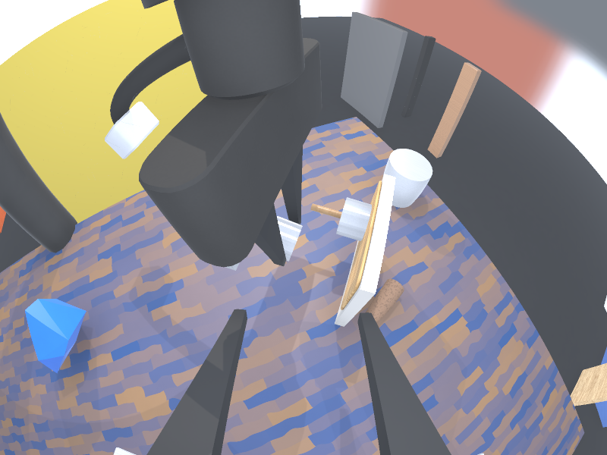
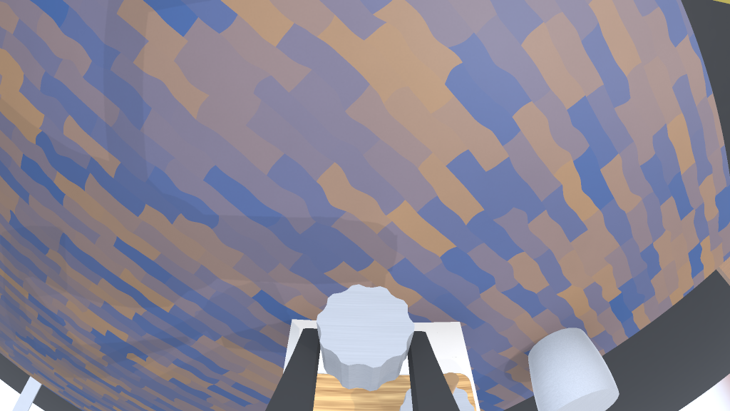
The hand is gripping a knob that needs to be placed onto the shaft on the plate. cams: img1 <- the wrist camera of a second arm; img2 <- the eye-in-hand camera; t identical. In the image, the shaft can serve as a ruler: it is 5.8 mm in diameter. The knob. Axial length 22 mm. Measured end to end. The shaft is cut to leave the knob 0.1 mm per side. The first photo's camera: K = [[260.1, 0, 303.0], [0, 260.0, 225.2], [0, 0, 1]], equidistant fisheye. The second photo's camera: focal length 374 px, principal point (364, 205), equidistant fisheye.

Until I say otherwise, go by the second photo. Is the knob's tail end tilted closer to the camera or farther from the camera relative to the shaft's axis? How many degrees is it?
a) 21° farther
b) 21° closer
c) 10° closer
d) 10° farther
c
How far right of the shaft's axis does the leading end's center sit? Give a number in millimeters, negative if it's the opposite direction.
-34.0
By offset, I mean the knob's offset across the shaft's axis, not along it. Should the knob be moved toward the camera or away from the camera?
toward the camera
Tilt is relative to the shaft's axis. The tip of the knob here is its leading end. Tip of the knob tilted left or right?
Left
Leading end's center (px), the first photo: (295, 243)
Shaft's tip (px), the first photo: (311, 206)
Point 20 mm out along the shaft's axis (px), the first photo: (289, 200)
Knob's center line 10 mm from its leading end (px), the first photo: (284, 239)
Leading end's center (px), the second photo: (363, 352)
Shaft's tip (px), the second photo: (451, 378)
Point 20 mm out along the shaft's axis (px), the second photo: (464, 347)
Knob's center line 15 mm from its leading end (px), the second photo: (364, 333)
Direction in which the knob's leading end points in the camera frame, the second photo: [-0.03, 0.74, 0.67]
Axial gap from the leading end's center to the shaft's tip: 2.8 mm
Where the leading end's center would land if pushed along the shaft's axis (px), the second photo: (363, 356)
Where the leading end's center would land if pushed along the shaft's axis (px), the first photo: (298, 244)
